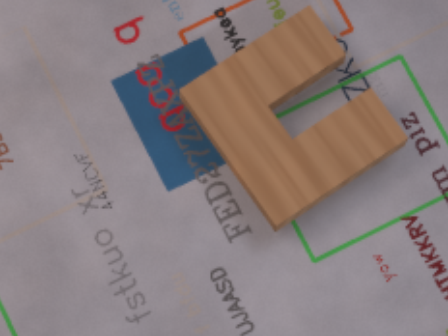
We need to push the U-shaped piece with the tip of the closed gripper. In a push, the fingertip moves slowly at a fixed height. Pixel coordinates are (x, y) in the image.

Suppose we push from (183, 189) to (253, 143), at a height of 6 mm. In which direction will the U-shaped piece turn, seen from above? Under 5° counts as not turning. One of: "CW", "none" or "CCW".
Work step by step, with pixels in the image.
In the image, it goes mostly right.
The center of mass is at (288, 120).
The push's line passes through the center of mass.
Pushing right, through the center of mass, slides it with almost no turn.
Answer: none
